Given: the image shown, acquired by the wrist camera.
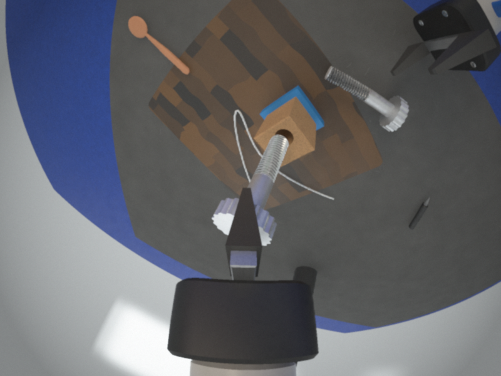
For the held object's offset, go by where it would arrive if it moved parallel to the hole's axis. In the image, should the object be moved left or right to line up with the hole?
Right

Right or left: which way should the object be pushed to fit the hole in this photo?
It should be pushed to the right.

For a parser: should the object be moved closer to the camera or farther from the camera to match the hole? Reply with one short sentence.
It should be moved closer to the camera.

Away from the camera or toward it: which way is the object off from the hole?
away

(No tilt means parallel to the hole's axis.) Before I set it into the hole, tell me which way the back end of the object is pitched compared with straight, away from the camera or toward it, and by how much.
Away from the camera by 10°

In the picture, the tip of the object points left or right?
right

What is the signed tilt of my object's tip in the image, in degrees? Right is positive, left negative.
2°

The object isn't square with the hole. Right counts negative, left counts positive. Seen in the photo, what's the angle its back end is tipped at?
2°
